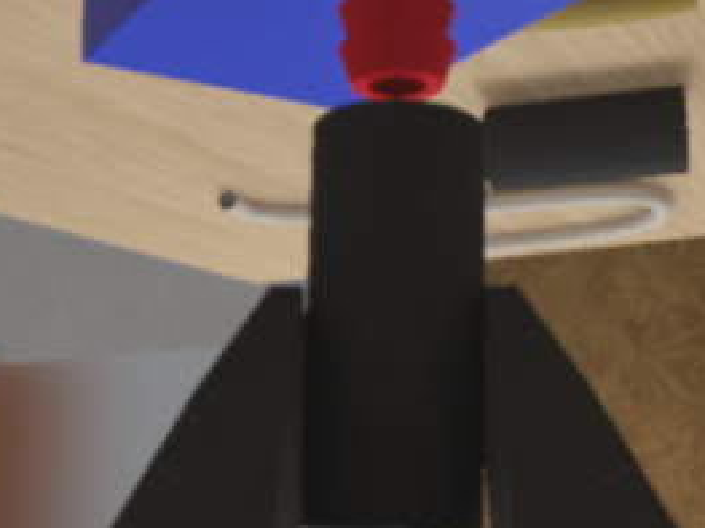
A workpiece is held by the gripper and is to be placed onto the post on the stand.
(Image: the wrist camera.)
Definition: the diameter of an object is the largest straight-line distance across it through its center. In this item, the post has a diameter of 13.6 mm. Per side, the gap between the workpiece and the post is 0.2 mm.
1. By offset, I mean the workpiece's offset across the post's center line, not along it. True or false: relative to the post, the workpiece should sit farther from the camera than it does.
True
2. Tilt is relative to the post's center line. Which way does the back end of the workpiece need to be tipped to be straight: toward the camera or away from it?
The back end needs to be tipped away from the camera.
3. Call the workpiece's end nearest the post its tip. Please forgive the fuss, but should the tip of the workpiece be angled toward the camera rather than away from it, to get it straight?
Yes
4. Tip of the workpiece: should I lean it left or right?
Left.
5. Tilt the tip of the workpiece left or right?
Left
